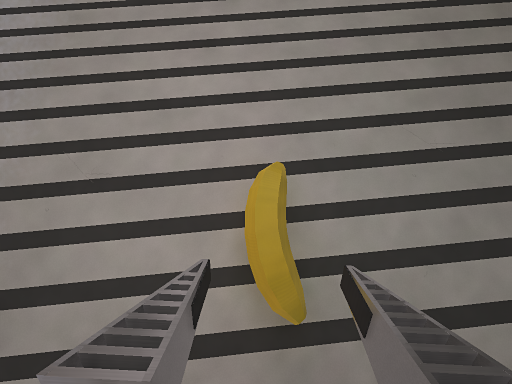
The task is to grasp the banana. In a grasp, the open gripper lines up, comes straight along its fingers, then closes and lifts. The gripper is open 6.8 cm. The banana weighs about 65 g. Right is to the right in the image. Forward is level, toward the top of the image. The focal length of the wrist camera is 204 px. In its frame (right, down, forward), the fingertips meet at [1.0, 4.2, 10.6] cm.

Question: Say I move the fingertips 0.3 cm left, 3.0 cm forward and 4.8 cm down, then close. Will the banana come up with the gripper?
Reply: Yes.

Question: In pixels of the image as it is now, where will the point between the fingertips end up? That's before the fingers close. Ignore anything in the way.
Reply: [265, 229]

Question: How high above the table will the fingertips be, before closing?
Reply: 1.3 cm

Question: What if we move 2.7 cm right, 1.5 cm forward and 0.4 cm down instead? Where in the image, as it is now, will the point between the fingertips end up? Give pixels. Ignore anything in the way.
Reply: [323, 243]

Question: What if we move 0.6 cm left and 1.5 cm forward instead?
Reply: [263, 243]

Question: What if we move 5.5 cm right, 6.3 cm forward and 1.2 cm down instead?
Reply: [353, 172]

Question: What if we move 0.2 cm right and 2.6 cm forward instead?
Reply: [278, 222]

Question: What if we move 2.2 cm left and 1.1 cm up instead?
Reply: [232, 273]

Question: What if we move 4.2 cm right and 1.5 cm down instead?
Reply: [345, 271]
